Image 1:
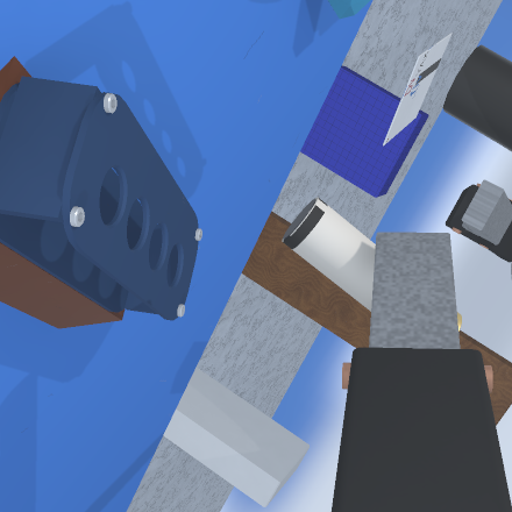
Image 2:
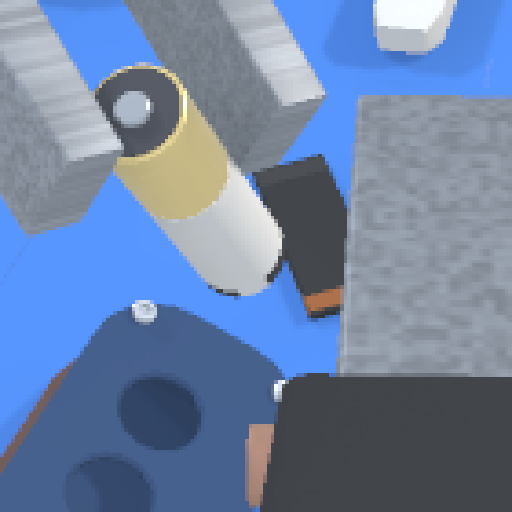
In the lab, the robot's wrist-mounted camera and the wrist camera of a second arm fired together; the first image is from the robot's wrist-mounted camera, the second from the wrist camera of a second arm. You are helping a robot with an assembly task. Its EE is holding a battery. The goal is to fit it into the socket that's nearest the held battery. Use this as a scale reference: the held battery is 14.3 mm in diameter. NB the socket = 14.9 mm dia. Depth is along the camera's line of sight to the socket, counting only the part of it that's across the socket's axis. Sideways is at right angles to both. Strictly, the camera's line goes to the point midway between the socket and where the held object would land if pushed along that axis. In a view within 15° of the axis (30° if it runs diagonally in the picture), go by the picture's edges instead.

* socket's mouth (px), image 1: (114, 196)
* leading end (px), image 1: (299, 218)
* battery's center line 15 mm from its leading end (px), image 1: (345, 255)
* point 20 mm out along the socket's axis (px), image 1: (191, 207)
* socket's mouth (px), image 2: (161, 411)
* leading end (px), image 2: (242, 255)
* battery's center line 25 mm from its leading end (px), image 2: (193, 189)
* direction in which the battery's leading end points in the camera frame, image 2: [0.24, 0.30, 0.92]
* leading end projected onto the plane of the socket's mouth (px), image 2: (168, 403)
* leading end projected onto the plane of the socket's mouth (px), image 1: (111, 191)
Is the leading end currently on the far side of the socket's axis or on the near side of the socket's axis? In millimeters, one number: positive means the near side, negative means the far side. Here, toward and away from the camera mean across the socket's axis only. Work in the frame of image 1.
2.1
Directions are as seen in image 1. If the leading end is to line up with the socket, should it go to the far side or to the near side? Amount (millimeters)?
2.1 mm to the far side
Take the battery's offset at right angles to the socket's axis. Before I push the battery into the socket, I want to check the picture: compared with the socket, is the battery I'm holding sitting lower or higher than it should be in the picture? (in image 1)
higher
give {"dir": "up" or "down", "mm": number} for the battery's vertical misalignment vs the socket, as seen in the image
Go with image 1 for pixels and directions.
{"dir": "up", "mm": 1.1}
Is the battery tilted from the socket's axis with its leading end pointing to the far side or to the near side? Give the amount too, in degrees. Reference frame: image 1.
16° to the near side
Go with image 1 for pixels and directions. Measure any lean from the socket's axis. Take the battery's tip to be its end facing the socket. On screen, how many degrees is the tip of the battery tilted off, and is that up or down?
31°, up
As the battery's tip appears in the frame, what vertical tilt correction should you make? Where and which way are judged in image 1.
Tip tilted down
